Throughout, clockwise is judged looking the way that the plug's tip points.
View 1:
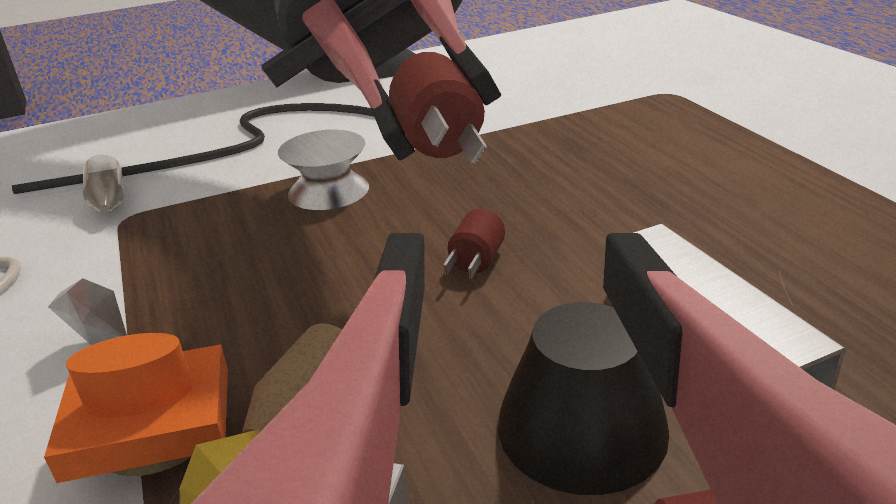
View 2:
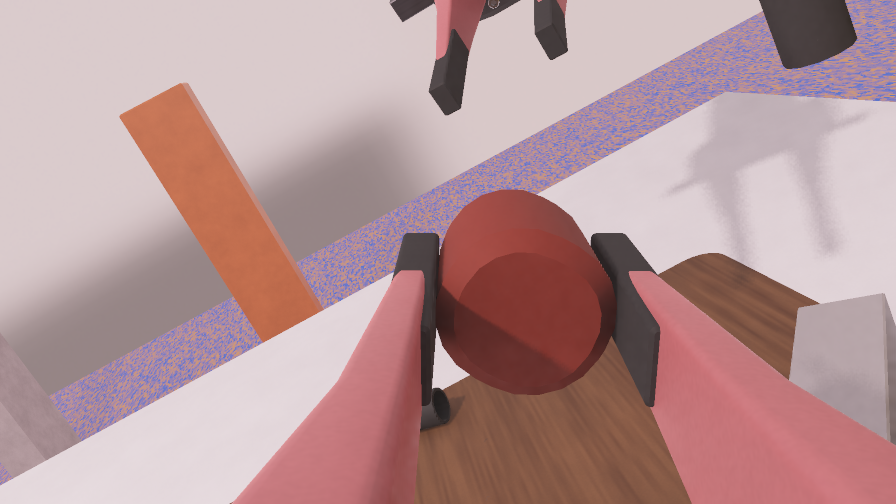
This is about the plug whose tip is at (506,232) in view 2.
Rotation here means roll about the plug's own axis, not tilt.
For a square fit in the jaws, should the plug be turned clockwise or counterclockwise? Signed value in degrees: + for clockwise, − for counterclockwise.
-29
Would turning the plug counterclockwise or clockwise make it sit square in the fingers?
Counterclockwise
